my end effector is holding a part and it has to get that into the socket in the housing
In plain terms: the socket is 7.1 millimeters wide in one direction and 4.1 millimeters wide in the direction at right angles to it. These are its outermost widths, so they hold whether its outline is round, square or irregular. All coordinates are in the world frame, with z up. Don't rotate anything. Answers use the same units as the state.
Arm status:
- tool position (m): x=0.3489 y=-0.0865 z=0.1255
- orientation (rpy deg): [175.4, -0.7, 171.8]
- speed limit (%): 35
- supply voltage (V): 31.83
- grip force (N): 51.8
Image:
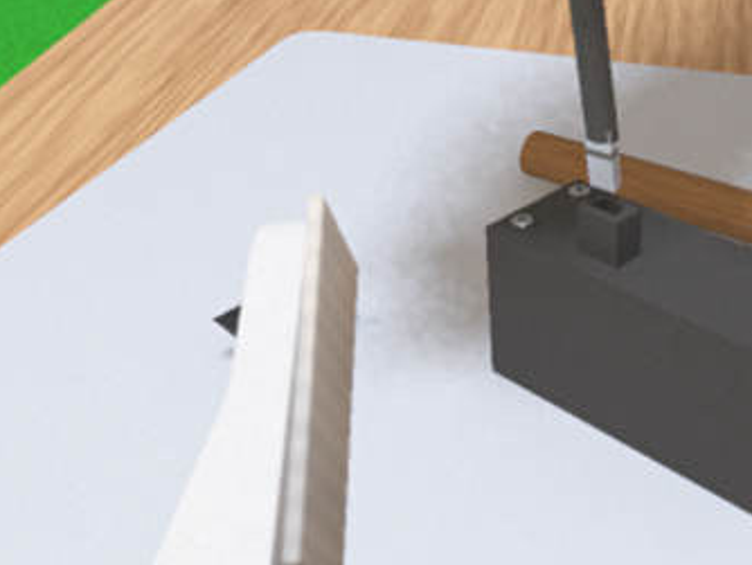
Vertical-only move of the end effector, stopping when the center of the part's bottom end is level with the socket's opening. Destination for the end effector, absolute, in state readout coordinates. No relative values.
x=0.3489 y=-0.0865 z=0.1196
